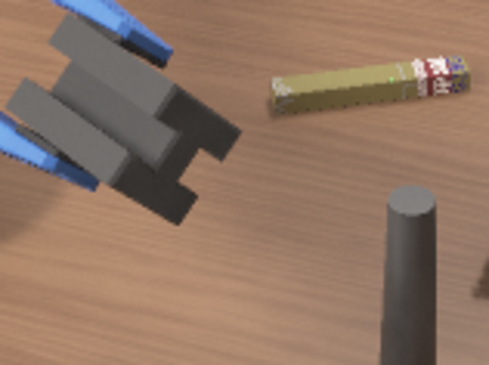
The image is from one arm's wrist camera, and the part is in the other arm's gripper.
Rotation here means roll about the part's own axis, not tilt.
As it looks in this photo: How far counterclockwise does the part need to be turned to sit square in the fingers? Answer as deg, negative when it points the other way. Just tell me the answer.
3
